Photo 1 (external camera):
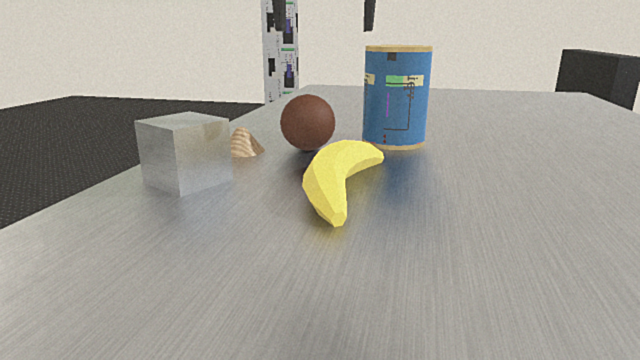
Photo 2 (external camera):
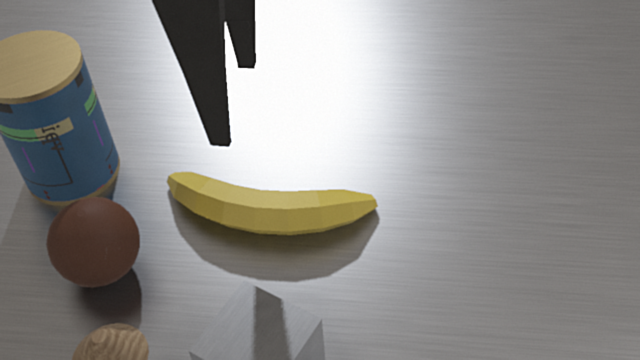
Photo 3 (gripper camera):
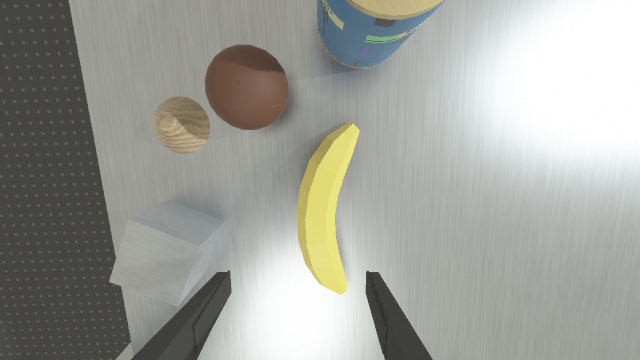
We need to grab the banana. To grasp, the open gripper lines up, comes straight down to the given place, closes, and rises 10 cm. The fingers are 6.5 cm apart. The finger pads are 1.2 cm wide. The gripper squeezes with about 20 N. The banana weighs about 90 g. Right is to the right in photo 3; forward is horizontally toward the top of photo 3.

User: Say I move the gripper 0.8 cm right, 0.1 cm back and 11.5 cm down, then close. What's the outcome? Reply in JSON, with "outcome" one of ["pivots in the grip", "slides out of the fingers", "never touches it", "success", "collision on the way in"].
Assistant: {"outcome": "success"}
